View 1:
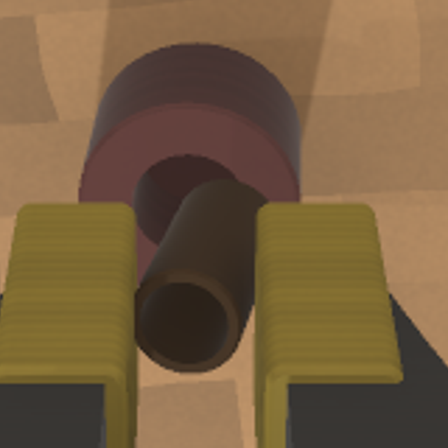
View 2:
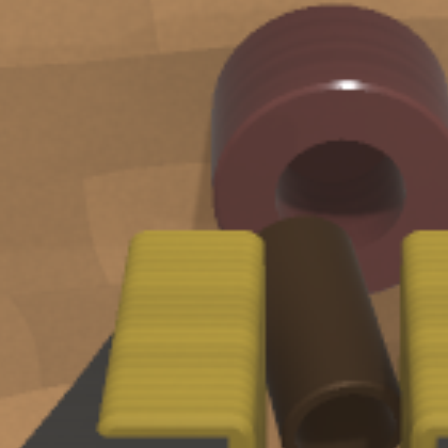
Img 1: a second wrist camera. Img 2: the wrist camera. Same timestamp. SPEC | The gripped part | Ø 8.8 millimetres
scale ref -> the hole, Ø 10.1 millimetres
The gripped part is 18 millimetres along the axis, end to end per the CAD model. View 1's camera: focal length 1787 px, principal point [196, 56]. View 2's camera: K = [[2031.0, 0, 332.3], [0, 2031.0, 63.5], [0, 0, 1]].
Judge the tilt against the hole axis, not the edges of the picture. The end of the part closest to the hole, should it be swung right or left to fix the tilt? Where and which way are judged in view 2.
It should be swung right.
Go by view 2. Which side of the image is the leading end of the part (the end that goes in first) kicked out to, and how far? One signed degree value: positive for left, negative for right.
7.7°
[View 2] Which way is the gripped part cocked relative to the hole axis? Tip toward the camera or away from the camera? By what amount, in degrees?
toward, 6.2°
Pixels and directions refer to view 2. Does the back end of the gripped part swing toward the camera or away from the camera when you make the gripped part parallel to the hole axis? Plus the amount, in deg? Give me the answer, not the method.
toward, 6.2°
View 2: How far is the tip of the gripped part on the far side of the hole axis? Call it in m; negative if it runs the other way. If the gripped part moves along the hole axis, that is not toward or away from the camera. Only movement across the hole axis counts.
+0.0013
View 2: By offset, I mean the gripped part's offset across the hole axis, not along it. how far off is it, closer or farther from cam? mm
farther, 1.3 mm
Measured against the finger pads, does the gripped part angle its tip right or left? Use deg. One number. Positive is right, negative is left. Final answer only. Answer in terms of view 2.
-11.3
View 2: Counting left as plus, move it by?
-3.7 mm
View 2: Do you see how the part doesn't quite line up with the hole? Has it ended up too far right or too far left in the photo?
It's ended up too far left.
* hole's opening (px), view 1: [189, 205]
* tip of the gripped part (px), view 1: [227, 227]
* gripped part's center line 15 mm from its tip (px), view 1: [192, 305]
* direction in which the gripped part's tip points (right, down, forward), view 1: [0.20, -0.31, 0.93]
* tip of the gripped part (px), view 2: [296, 262]
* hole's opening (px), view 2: [340, 196]
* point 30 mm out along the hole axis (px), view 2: [368, 446]
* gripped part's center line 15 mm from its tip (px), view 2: [336, 401]
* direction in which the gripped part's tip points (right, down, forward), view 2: [-0.20, -0.55, 0.81]
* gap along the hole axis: 0.0066 m
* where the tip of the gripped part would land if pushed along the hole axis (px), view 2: [293, 215]
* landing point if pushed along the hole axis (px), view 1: [230, 190]
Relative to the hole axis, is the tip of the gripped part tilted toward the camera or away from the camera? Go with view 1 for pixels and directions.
away
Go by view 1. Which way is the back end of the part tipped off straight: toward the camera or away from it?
The back end is tipped toward the camera.
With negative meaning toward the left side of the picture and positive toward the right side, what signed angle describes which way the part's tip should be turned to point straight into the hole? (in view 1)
-8.6°
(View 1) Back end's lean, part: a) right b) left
b
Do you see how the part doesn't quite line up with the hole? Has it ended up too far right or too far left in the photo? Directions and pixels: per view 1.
It's ended up too far right.
